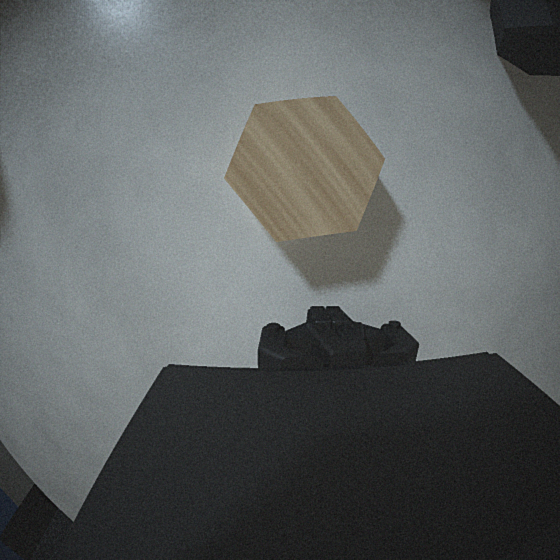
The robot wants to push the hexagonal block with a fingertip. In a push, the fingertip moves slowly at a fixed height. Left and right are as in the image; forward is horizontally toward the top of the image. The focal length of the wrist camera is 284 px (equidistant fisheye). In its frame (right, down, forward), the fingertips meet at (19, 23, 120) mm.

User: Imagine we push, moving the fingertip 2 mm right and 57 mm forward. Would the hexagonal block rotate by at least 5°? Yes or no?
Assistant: Yes

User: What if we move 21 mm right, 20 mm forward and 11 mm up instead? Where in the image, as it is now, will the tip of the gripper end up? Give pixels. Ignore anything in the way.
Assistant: (382, 296)
